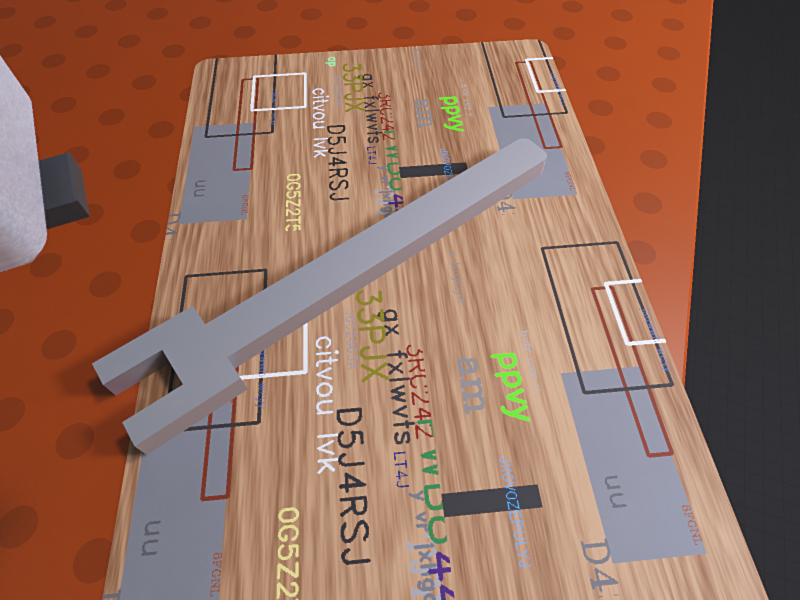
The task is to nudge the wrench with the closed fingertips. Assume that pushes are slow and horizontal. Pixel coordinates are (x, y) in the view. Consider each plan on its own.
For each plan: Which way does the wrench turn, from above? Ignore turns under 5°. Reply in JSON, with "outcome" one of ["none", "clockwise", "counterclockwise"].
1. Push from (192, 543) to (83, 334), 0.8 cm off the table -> {"outcome": "clockwise"}
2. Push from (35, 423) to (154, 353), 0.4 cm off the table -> {"outcome": "none"}
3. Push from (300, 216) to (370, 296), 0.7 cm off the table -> {"outcome": "clockwise"}
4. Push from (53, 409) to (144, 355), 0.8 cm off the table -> {"outcome": "none"}
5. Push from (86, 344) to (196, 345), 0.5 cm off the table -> {"outcome": "counterclockwise"}
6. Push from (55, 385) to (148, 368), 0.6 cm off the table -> {"outcome": "none"}
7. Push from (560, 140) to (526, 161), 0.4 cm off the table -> {"outcome": "none"}
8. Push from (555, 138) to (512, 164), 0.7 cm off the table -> {"outcome": "none"}
